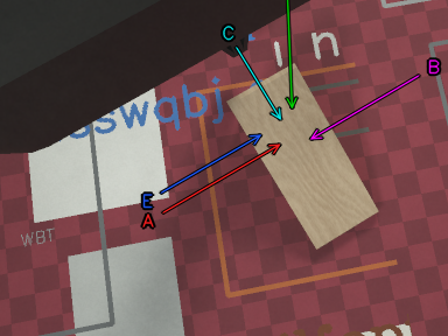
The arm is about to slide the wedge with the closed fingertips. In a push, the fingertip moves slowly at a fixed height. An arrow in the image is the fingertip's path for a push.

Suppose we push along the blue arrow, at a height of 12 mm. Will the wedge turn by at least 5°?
Yes.
